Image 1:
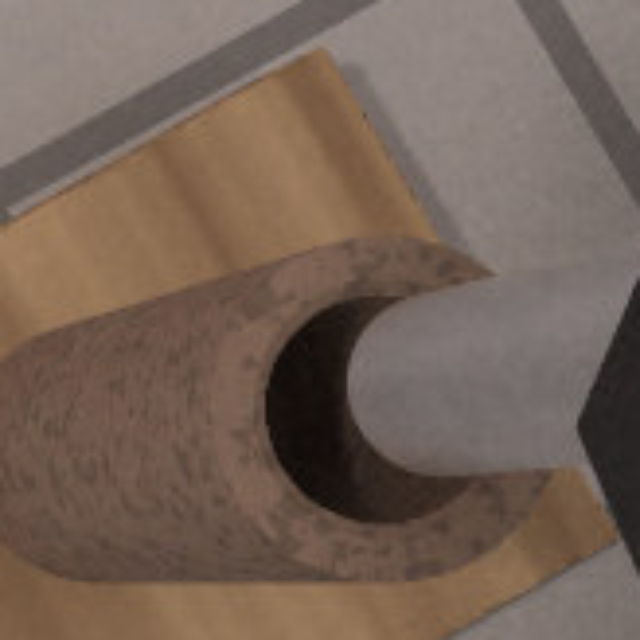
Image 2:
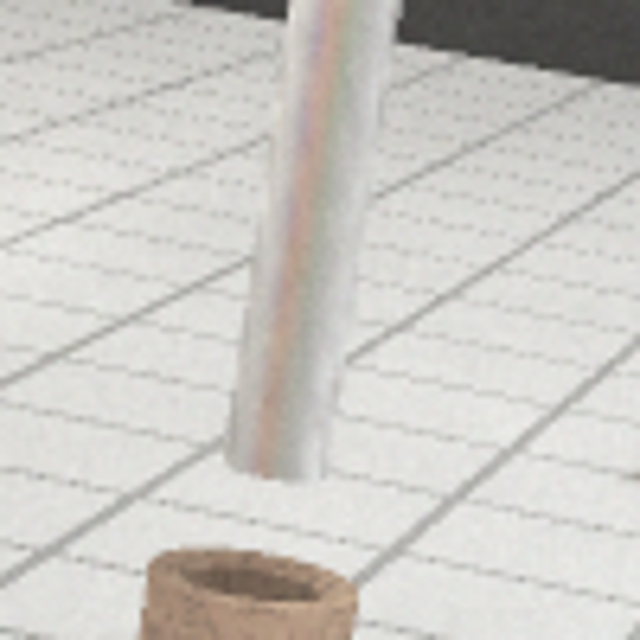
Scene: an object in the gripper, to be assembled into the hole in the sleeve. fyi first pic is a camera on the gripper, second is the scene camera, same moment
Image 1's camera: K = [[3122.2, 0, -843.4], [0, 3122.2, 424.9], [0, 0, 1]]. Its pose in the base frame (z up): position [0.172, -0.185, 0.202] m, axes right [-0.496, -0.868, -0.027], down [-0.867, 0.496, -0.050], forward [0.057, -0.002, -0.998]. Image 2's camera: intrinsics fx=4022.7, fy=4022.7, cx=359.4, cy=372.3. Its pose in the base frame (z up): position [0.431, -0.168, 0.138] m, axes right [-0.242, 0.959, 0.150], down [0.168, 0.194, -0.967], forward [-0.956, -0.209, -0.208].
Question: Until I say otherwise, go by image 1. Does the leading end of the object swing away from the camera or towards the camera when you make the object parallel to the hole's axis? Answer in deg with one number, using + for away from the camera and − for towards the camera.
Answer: 0

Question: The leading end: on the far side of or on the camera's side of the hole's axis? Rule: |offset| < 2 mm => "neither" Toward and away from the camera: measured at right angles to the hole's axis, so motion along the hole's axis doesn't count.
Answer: neither

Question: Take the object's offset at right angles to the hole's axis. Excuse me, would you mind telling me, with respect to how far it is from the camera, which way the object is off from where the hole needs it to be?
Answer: Too near the camera
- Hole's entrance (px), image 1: x=386, y=408
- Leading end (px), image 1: x=440, y=384
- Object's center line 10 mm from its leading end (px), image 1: x=539, y=368
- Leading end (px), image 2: x=275, y=467
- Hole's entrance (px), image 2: x=254, y=578
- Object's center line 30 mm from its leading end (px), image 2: x=336, y=61
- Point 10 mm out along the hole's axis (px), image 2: x=274, y=447
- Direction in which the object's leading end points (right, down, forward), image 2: [-0.15, 0.97, 0.21]
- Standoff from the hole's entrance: 8.7 mm
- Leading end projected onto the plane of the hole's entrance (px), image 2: x=257, y=582
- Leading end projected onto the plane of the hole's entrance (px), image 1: x=366, y=396

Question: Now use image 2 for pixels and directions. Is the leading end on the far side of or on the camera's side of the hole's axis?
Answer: Camera's side

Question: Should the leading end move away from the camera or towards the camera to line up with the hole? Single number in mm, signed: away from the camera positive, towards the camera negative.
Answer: 1.0
